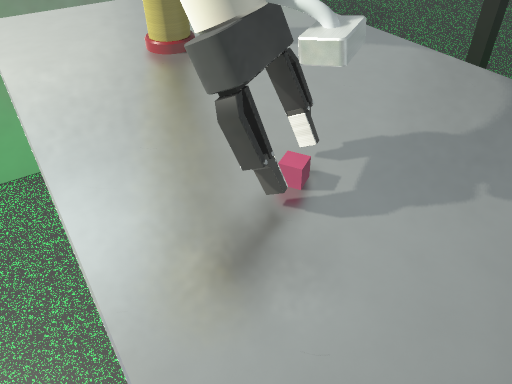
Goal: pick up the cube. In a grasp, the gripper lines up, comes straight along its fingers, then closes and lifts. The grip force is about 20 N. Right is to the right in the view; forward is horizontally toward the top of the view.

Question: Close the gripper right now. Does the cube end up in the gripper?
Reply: Yes
